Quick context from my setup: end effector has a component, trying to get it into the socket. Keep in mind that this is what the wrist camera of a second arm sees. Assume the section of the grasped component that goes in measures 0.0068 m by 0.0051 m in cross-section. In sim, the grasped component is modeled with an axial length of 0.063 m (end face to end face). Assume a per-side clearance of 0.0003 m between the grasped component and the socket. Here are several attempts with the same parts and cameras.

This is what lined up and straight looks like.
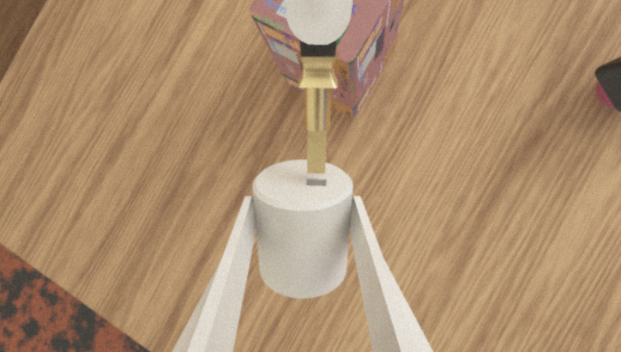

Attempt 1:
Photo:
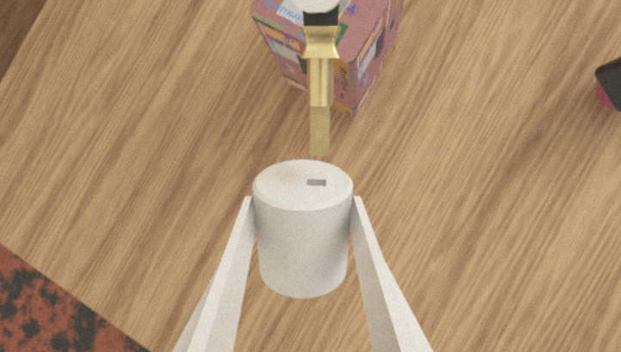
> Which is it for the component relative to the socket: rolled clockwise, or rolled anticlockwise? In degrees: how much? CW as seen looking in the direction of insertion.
0°
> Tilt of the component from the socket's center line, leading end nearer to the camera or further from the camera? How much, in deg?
Nearer, 11°
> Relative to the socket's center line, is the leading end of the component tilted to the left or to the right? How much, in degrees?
Right, 1°
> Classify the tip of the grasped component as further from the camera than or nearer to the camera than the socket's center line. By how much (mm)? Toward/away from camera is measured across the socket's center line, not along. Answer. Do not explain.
Nearer, 1.7 mm

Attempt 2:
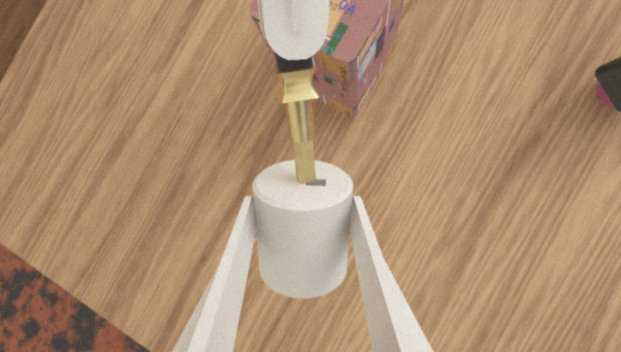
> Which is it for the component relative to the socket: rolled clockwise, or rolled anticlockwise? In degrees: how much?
Anticlockwise, 16°
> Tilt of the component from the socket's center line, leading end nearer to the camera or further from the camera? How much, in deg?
0°
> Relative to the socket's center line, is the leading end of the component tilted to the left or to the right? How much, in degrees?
Right, 5°
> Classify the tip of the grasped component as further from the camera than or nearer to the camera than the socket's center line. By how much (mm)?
Further, 0.3 mm
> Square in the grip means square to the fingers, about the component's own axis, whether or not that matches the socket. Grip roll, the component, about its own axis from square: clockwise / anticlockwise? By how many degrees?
0°

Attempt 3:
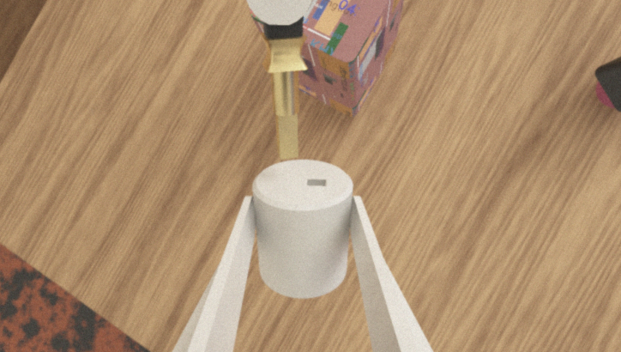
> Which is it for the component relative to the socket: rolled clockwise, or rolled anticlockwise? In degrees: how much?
Anticlockwise, 19°
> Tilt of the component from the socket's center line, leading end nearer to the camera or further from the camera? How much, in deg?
Further, 4°
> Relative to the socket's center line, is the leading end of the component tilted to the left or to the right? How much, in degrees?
0°
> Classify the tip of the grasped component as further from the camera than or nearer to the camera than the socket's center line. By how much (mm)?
Further, 1.0 mm

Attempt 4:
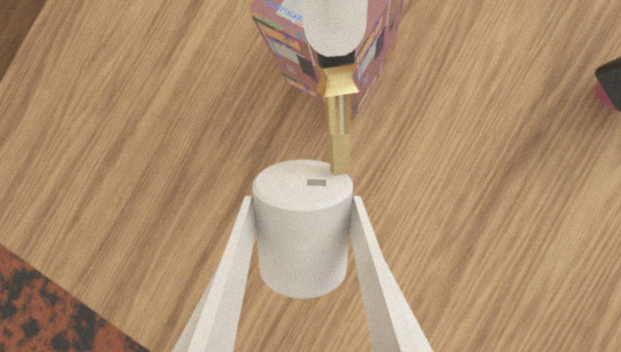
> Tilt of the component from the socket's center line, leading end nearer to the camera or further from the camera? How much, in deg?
Further, 1°
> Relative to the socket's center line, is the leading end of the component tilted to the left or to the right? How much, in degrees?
Right, 5°
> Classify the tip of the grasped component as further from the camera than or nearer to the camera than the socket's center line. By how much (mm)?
Further, 7.2 mm

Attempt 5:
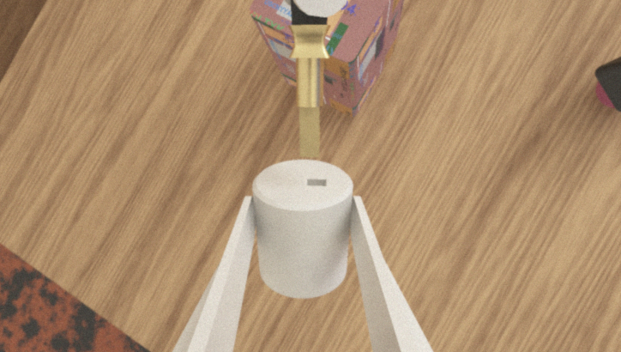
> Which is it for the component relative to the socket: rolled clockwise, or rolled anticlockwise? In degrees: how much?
Anticlockwise, 1°
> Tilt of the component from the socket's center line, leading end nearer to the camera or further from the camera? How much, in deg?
Nearer, 9°
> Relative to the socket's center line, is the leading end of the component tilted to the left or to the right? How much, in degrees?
0°
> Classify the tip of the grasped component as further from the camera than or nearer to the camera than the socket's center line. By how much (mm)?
Nearer, 4.0 mm

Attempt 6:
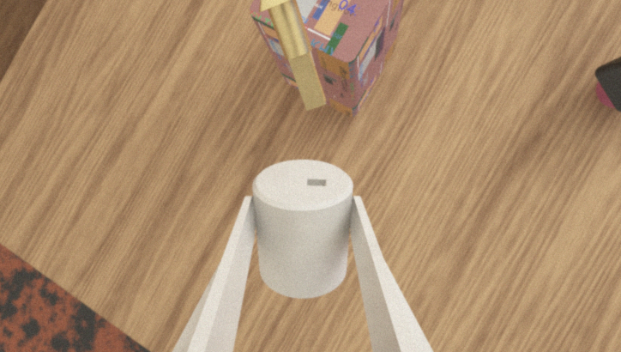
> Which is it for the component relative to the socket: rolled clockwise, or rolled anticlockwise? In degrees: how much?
Clockwise, 1°
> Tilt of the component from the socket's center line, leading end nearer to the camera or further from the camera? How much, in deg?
Nearer, 1°
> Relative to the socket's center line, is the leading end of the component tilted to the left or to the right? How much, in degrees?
Right, 20°
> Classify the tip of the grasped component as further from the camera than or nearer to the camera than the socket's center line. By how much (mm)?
Nearer, 1.4 mm

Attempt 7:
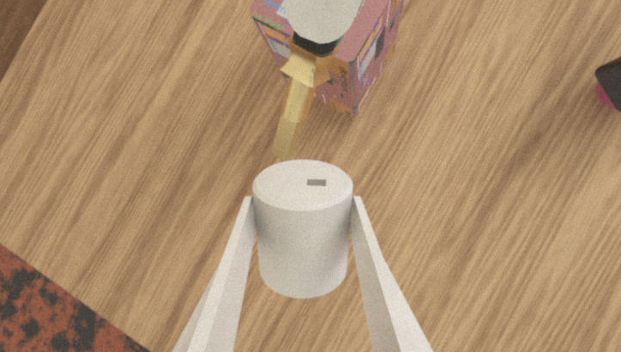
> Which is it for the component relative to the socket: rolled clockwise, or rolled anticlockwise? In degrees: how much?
Clockwise, 29°
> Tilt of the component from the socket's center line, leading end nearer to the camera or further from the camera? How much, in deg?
Further, 13°
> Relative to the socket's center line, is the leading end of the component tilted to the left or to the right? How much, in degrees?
Left, 15°
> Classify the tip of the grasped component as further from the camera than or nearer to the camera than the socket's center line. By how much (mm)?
Further, 0.6 mm
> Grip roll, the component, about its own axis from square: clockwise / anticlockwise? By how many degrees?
Clockwise, 18°
